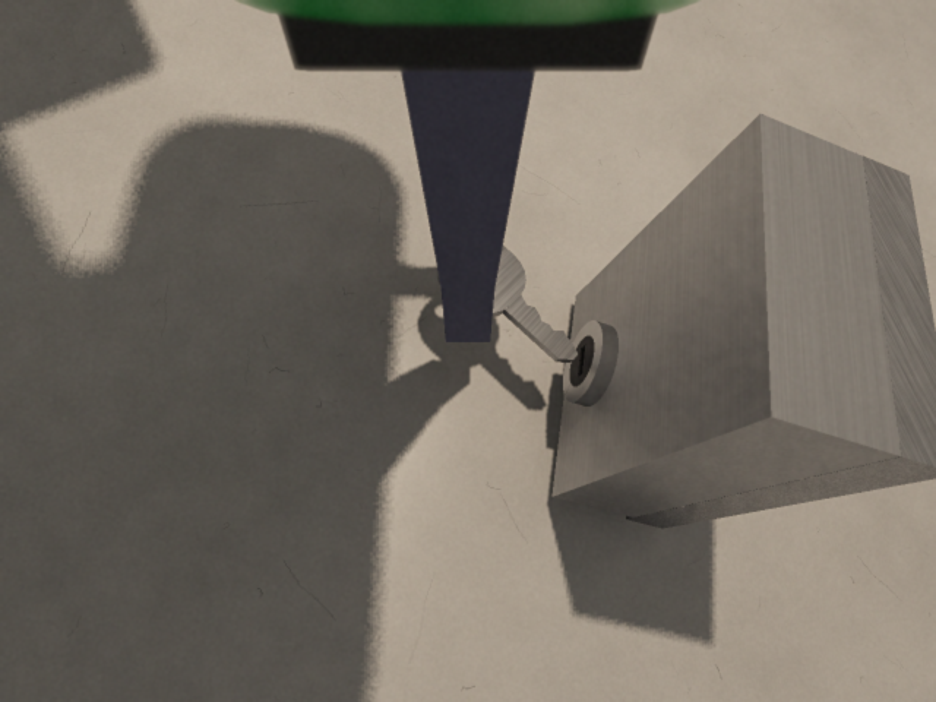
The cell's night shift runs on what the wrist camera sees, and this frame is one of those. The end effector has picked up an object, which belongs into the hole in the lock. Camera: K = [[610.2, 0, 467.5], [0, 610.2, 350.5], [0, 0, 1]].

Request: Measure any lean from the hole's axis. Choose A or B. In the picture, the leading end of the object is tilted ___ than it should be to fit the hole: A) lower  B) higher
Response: A
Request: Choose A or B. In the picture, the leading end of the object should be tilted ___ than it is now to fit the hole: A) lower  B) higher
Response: B
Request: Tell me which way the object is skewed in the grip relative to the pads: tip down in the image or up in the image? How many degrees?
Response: Down, 39°
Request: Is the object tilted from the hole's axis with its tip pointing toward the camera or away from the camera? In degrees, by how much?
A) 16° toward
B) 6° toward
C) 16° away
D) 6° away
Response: A
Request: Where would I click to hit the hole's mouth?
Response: [581, 361]
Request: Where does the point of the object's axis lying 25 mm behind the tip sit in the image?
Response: [502, 294]
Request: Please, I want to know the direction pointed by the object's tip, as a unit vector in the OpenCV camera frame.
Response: [0.74, 0.68, -0.06]
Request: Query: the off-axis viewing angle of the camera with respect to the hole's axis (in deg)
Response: 68°
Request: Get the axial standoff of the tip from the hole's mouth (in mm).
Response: 2 mm
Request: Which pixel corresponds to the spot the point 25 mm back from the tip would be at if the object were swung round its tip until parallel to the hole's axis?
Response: [483, 331]
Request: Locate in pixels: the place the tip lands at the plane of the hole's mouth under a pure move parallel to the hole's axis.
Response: [581, 360]
